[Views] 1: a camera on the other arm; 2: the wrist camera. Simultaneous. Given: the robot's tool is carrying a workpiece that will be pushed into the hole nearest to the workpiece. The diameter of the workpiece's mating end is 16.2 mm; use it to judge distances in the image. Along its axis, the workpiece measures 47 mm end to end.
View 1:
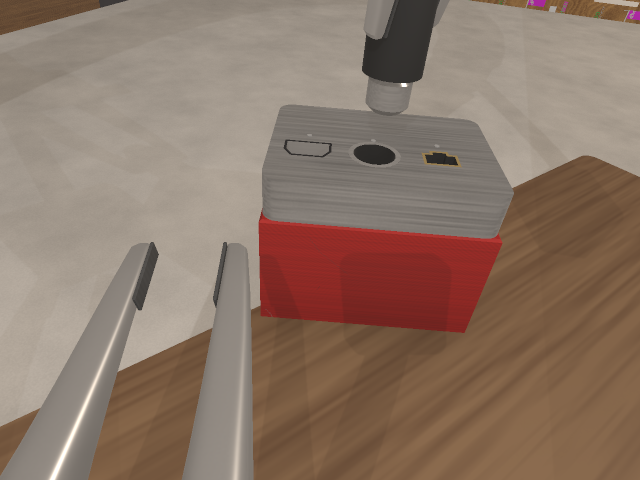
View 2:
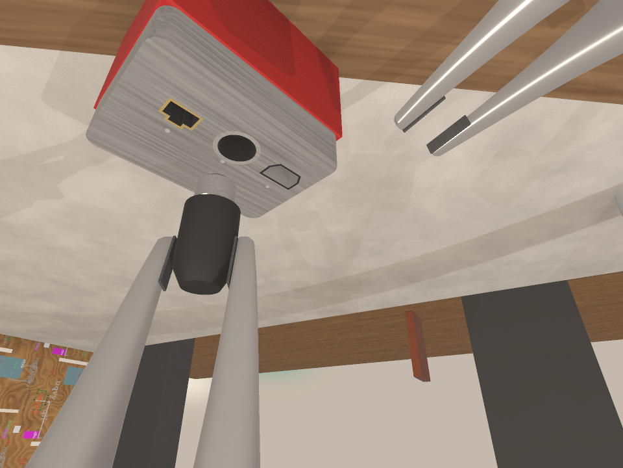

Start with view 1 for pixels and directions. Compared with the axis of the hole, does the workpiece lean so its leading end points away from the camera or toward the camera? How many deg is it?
0°
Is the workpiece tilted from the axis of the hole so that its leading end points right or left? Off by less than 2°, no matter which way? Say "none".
none
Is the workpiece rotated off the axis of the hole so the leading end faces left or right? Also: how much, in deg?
0°
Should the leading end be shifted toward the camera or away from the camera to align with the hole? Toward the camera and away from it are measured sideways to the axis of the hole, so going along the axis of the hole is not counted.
toward
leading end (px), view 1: (385, 109)
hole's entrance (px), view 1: (374, 154)
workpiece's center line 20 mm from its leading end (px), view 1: (394, 54)
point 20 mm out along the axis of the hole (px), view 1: (382, 104)
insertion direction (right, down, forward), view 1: [-0.07, 0.77, 0.63]
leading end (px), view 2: (217, 181)
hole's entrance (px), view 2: (237, 148)
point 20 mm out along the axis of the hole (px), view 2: (232, 186)
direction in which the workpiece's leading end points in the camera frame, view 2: [0.00, -0.87, 0.50]
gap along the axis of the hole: 15 mm
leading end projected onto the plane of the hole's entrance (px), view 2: (221, 154)
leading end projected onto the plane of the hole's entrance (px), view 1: (379, 145)
